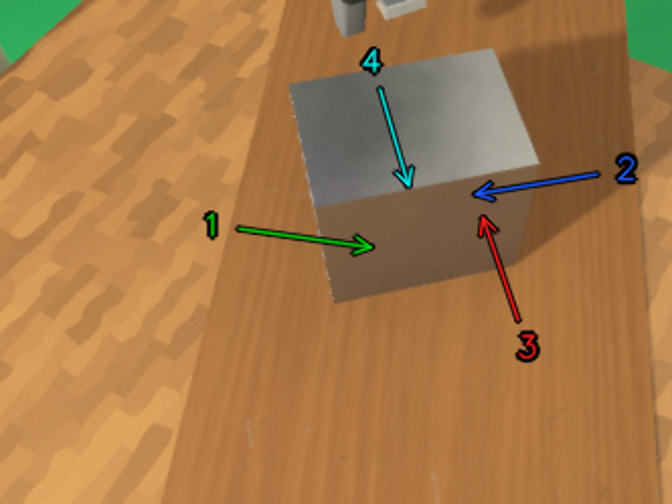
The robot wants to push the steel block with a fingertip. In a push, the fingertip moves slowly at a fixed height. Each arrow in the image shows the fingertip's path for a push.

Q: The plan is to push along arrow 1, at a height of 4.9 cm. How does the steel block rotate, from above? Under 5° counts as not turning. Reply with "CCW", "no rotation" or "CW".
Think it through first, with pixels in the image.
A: The push goes from (238, 228) to (370, 247).
In the image, it goes mostly right.
The center of mass is at (410, 181). Projected to the push's height, it's at (409, 169).
The push's line passes below the center of mass.
Pushing right, below the center of mass, turns it counterclockwise.
Answer: CCW
